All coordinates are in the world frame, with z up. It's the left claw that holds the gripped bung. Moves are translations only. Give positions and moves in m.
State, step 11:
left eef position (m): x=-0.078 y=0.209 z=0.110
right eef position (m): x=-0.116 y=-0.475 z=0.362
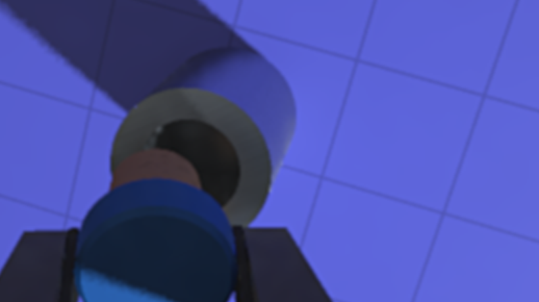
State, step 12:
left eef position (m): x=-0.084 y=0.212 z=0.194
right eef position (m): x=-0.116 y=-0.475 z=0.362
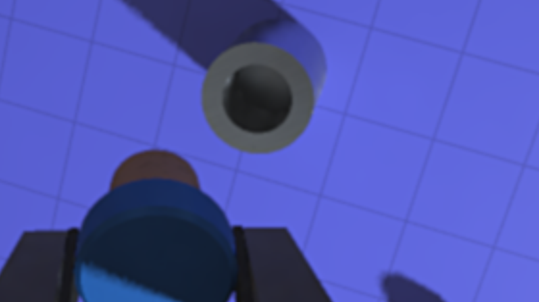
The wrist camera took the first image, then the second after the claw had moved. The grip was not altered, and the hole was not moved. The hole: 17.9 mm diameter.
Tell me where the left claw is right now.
x=-0.084 y=0.212 z=0.194
